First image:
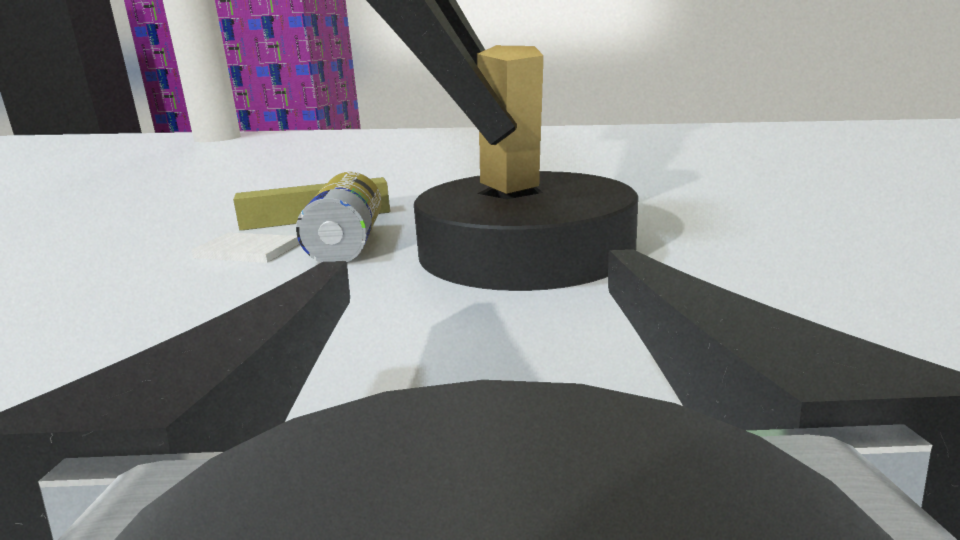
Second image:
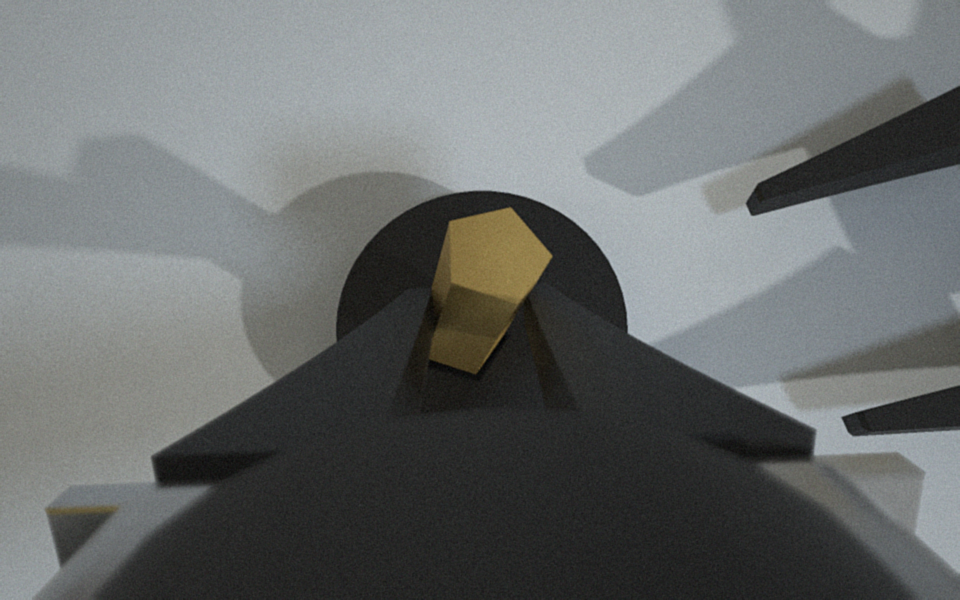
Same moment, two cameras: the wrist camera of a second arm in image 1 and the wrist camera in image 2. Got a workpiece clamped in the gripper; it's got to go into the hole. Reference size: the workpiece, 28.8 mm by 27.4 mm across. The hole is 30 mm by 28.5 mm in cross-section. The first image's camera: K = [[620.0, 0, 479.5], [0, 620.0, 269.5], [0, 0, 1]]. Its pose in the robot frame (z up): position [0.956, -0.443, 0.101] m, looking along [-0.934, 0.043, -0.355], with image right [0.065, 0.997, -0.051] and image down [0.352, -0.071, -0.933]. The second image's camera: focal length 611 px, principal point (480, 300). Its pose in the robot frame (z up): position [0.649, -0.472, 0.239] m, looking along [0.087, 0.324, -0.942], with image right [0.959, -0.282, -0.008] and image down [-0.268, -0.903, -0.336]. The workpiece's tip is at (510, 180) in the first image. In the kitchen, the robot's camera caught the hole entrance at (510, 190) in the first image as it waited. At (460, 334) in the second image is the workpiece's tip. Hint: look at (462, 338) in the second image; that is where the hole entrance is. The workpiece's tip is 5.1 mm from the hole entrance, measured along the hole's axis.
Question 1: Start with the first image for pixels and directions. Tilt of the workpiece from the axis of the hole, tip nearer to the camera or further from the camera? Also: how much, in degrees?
Further, 12 degrees

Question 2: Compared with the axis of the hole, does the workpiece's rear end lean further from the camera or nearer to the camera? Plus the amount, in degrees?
Nearer, 12 degrees

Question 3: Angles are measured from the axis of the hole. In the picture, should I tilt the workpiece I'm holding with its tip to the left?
No

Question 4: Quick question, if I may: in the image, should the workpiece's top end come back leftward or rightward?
It should come back 2° leftward.

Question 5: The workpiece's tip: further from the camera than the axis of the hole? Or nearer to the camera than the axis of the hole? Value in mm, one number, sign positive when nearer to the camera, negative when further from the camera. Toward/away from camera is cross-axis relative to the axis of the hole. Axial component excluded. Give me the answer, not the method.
-0.4

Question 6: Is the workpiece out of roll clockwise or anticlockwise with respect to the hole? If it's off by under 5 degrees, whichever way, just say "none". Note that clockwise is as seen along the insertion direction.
none
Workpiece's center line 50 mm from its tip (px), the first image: (511, 77)
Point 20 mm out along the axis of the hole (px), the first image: (509, 149)
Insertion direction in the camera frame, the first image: [0.05, 0.93, 0.36]
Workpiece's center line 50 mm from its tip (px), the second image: (488, 271)
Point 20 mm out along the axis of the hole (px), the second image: (460, 321)
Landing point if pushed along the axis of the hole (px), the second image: (461, 338)
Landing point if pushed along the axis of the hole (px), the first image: (511, 190)
